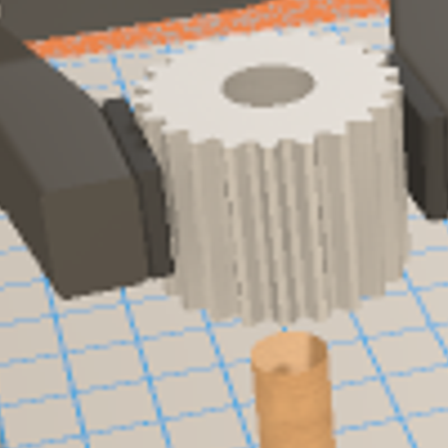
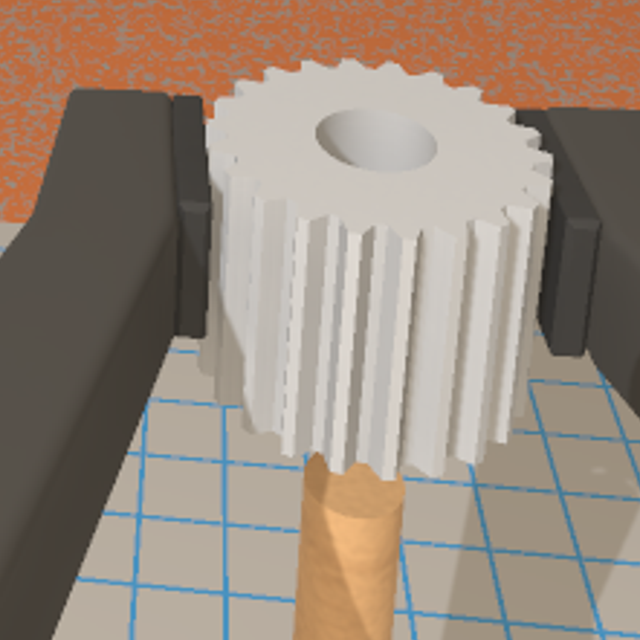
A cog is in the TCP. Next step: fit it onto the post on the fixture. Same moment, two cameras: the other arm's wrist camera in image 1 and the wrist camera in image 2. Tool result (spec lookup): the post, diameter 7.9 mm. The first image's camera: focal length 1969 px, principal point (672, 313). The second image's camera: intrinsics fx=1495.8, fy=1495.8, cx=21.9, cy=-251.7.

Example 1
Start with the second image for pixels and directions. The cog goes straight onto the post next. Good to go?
Yes. It's lined up and straight, so push it straight on.
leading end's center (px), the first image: (284, 258)
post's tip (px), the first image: (289, 352)
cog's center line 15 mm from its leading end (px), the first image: (271, 125)
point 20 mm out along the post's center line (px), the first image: (273, 182)
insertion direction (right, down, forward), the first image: [-0.03, 0.83, 0.55]
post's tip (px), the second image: (354, 480)
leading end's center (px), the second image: (357, 360)
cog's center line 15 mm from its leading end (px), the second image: (371, 189)
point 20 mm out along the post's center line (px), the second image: (370, 261)
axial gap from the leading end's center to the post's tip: 11.2 mm
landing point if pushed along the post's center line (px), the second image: (348, 480)
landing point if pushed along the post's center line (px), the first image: (293, 351)
